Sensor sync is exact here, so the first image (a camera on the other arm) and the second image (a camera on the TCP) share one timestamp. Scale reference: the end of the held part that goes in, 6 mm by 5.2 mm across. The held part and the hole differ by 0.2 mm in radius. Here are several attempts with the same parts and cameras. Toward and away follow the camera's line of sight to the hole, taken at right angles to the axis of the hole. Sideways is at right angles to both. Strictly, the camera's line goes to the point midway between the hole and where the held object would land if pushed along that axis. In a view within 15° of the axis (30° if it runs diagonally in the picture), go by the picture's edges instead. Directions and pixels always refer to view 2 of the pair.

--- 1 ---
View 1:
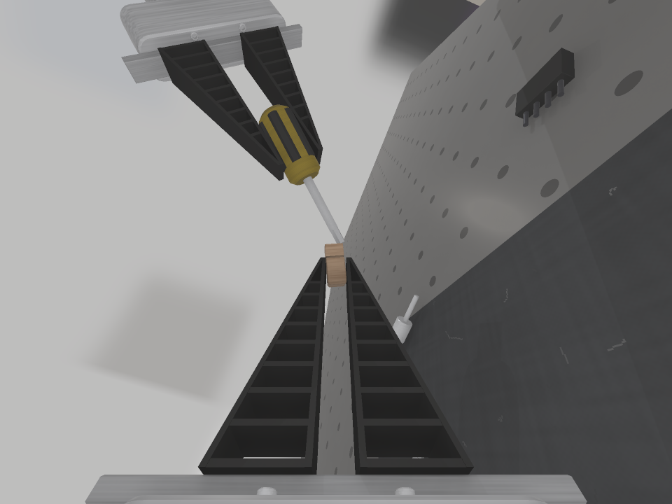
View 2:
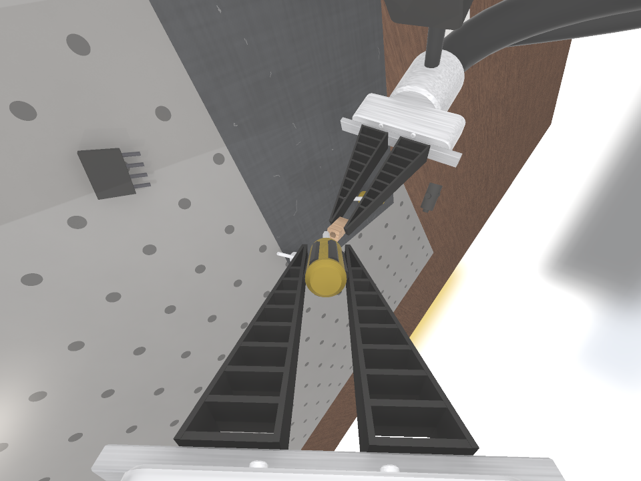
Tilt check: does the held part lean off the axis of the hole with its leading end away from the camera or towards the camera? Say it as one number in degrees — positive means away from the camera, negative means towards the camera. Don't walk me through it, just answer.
30
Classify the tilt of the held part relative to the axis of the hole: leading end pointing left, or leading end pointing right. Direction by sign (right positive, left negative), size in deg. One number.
-11
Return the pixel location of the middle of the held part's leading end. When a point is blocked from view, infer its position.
(326, 233)

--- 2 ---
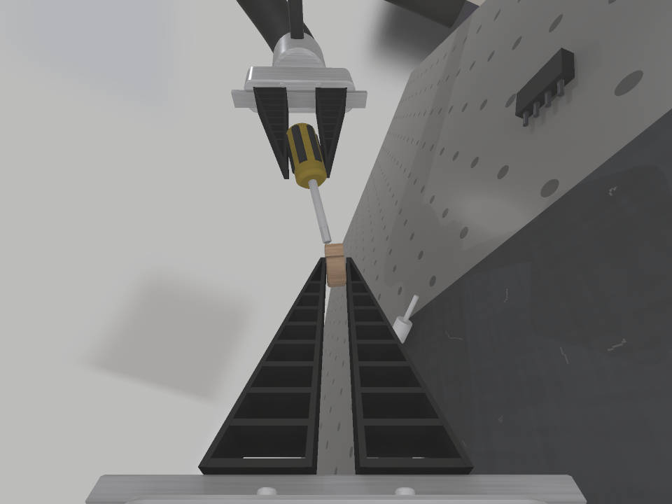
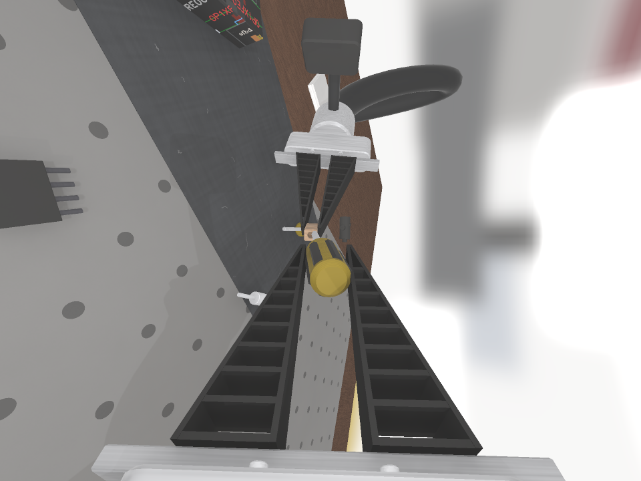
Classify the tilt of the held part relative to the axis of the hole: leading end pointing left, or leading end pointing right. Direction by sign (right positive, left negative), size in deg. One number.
-8
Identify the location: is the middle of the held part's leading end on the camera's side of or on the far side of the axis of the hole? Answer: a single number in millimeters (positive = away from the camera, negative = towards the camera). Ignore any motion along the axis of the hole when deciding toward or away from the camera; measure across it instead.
-2.6
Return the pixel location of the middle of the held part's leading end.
(314, 233)

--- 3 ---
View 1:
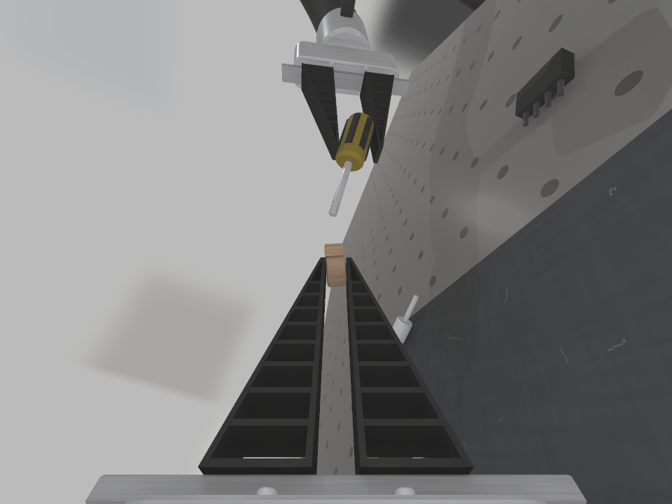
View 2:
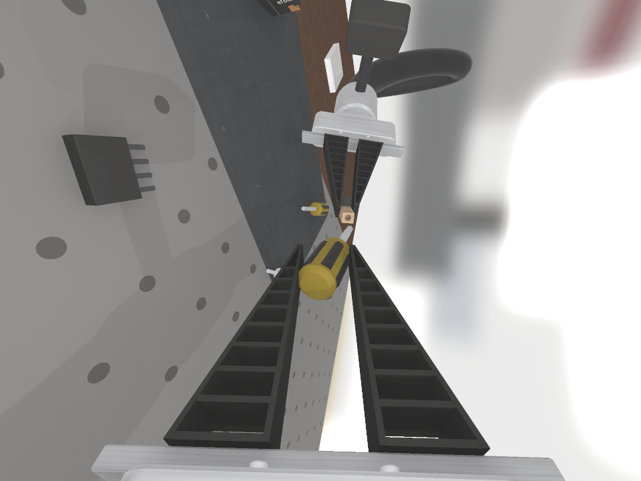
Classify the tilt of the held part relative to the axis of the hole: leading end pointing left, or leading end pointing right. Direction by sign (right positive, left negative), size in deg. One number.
18
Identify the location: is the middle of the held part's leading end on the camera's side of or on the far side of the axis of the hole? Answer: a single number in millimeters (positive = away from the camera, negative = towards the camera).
1.0
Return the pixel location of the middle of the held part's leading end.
(349, 228)
